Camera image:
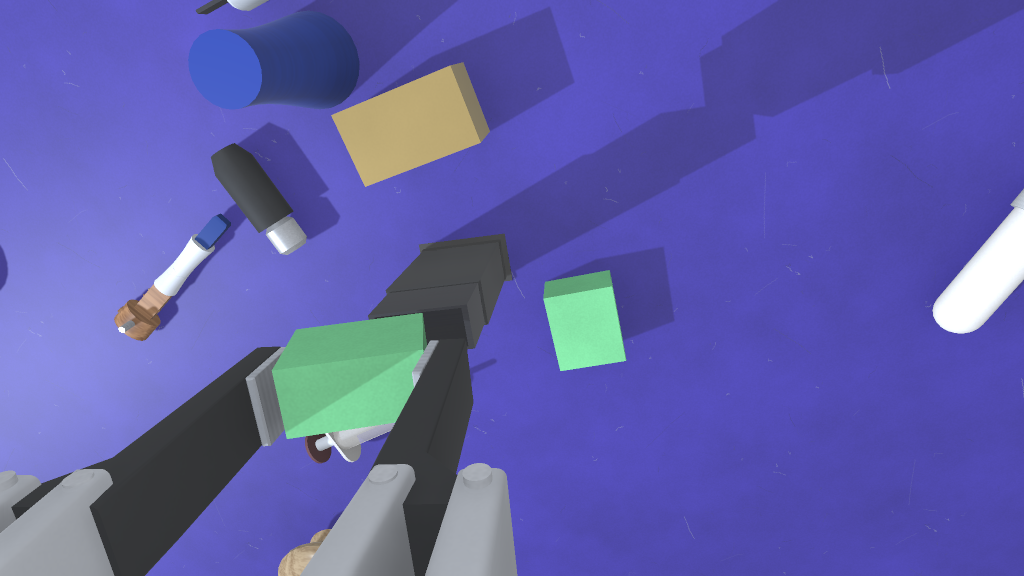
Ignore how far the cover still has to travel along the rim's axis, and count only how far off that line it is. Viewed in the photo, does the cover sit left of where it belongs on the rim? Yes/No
Yes
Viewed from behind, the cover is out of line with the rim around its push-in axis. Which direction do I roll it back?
Counterclockwise
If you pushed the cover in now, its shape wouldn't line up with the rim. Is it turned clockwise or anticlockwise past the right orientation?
It's turned clockwise past it.
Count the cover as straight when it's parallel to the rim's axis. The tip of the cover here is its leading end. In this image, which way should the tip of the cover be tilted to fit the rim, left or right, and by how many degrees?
Right, 14.3 degrees
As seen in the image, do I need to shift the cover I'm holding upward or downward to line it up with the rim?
downward
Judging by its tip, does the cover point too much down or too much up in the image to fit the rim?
down
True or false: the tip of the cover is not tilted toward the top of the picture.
True
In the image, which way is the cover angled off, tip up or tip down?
Tip down
